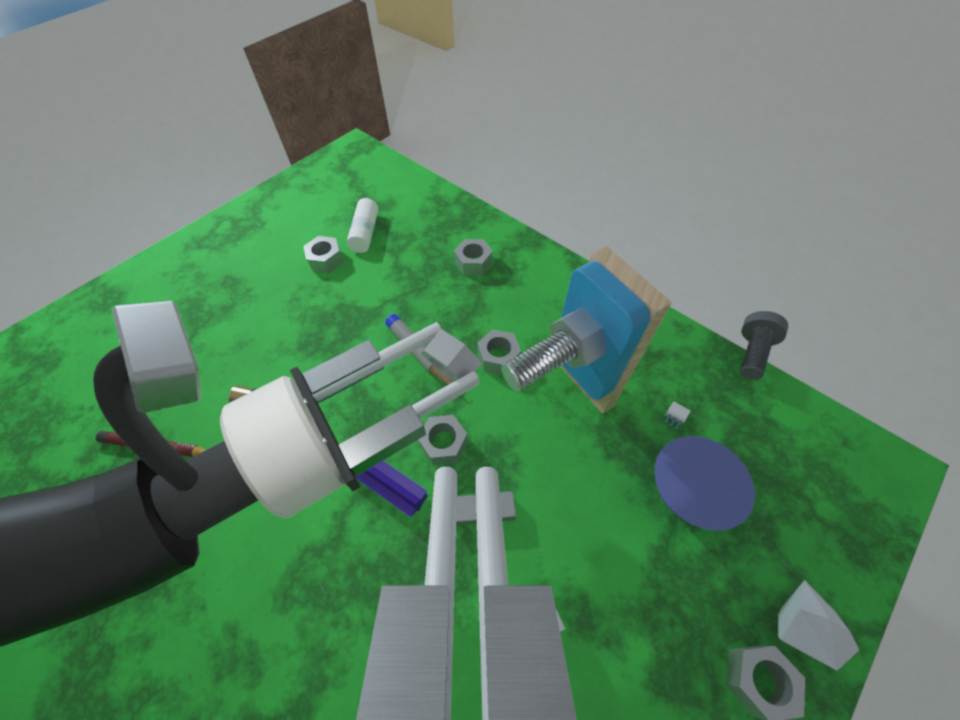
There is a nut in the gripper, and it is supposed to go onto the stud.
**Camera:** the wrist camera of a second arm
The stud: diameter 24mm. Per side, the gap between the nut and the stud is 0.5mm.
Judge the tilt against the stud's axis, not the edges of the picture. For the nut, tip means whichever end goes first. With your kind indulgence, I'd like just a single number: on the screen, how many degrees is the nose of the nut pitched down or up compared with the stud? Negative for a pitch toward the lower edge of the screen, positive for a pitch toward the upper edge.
+22°
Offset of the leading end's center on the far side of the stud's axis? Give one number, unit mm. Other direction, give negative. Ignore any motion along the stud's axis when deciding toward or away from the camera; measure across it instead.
16.3
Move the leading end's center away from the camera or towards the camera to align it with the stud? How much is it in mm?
towards, 16.3 mm
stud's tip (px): (509, 378)
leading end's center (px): (458, 347)
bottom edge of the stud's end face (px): (517, 391)
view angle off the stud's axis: 71 degrees
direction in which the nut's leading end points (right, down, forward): [0.61, -0.76, 0.20]
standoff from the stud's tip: 17.9 mm
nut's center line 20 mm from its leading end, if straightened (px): (436, 360)
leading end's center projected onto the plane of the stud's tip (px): (478, 337)
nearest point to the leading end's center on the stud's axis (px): (489, 390)
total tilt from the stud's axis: 22 degrees
